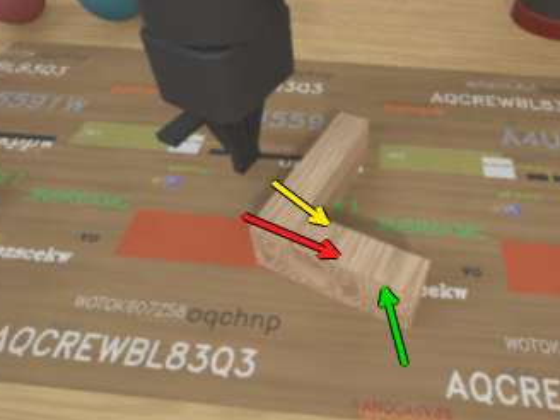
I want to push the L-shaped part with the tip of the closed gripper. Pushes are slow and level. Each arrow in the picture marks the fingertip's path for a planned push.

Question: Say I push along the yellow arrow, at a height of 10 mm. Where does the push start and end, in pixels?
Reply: From [274, 183] to [325, 222]

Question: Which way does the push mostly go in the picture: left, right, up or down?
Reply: right

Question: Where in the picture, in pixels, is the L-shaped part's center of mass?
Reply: [331, 216]

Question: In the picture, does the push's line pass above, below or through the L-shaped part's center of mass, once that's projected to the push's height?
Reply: Through it

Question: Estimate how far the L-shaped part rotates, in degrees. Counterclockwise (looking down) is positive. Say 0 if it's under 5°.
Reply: 0
